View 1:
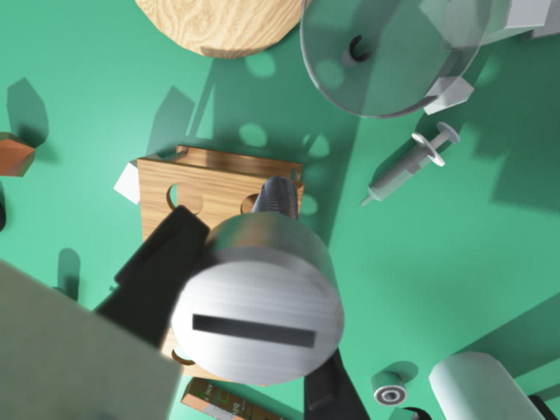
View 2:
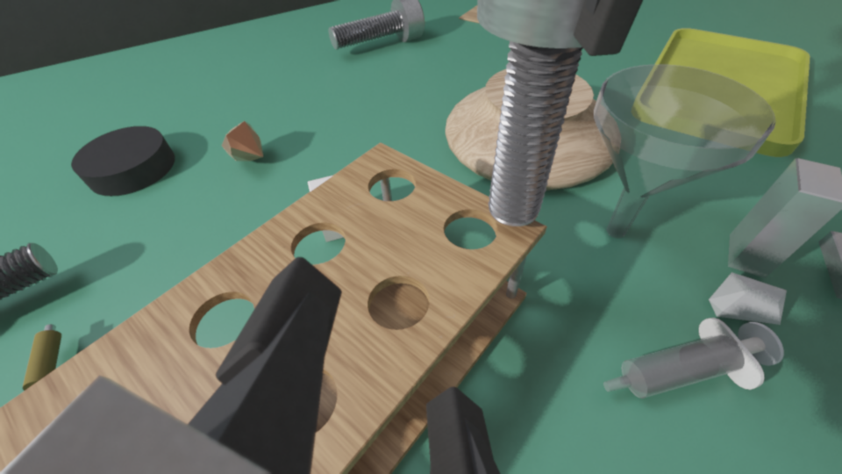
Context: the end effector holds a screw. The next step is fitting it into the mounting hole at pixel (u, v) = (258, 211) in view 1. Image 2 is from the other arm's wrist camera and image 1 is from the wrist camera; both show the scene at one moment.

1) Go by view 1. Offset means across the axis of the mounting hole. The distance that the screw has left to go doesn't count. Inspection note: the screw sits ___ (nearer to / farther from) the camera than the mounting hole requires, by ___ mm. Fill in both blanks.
Nearer to, 15 mm

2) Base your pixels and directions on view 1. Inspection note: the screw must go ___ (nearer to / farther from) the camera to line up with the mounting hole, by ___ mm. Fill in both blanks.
Farther from, 15 mm

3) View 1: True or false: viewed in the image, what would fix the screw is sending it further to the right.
False
